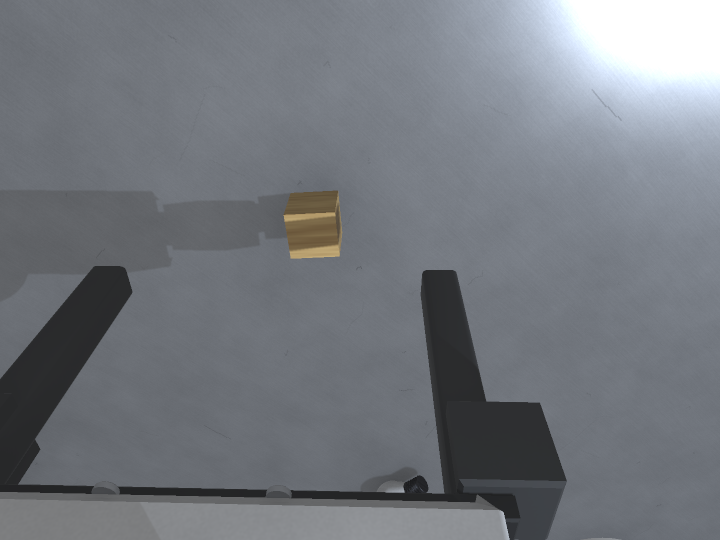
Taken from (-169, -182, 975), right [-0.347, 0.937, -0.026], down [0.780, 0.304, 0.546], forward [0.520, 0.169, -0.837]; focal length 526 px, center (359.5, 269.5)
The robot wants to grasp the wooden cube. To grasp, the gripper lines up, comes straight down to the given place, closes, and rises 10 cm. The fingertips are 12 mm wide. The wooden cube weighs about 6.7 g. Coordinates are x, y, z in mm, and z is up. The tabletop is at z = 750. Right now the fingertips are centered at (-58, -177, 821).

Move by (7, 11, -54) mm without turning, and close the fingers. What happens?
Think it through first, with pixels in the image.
Open fingertips: (199, 233) and (429, 235)
Their height above the table: 17 mm
Way in: clear.
The fingers overlap it by 5 mm from their tips.
Width at the pads: 22 mm
Once gripped, the pads press on it head-on.
Weight: about 6.7 g
Center of mass: (314, 224), 2 mm horizontally from the middle of where it's gripped
The pads can hold that.
Answer: It's held firmly, and lifts cleanly.

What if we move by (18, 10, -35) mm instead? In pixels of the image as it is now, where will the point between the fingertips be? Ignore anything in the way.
(298, 273)

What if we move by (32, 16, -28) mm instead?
(301, 313)

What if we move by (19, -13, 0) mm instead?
(226, 309)
